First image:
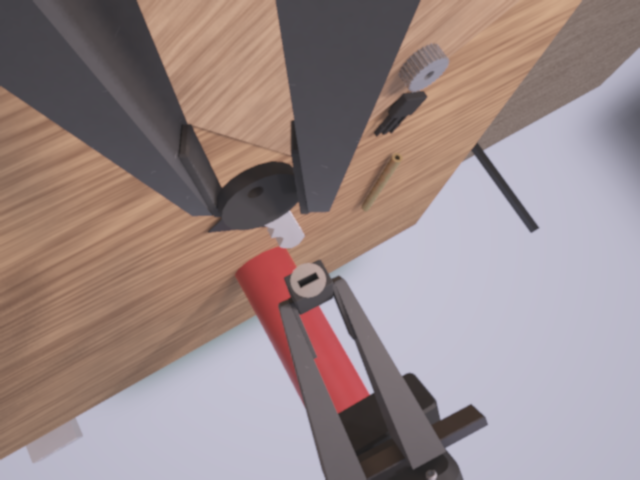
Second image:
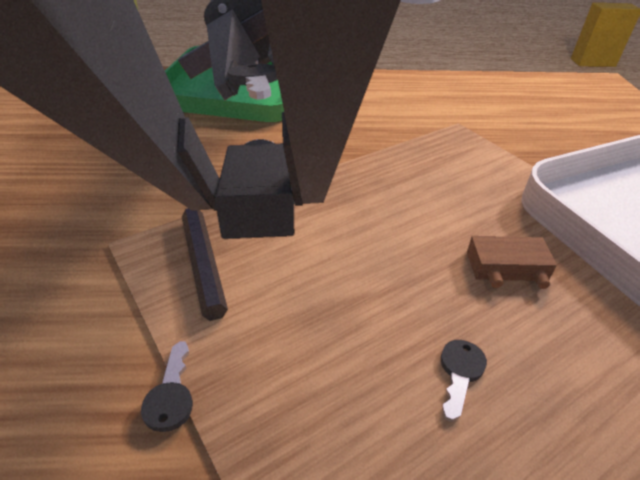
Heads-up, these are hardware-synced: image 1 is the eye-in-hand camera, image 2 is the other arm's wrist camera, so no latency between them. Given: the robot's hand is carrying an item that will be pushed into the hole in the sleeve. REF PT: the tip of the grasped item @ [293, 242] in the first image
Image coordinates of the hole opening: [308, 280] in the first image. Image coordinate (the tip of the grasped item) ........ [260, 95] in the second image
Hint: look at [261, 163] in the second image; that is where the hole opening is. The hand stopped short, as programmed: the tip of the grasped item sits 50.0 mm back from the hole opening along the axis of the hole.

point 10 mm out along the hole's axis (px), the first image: [306, 272]

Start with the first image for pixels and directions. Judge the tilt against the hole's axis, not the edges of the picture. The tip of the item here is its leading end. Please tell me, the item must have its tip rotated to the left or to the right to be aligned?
To the left.

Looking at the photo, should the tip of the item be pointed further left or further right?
It should be pointed further left.
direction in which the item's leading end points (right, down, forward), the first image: [0.19, 0.34, 0.92]
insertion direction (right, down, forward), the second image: [0.05, 0.59, -0.80]
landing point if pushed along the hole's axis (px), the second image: [250, 160]
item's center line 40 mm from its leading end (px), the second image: [252, 69]
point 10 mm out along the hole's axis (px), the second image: [263, 147]
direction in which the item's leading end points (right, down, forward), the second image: [0.19, 0.52, -0.83]

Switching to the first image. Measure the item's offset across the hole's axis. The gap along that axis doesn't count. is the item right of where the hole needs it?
no

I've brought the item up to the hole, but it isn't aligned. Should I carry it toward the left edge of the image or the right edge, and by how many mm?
The right edge, 2.5 mm

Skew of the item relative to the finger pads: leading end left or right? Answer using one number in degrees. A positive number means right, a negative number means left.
+9
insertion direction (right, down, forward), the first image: [0.03, 0.35, 0.94]
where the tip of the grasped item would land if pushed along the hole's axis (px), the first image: [303, 285]

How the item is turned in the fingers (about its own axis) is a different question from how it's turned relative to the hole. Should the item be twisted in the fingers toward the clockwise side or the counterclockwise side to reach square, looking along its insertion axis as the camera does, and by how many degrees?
the clockwise side, 26 degrees
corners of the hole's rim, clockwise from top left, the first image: [296, 281], [315, 271], [319, 278], [300, 288]

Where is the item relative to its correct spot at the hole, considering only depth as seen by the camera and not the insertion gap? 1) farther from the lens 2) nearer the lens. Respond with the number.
2
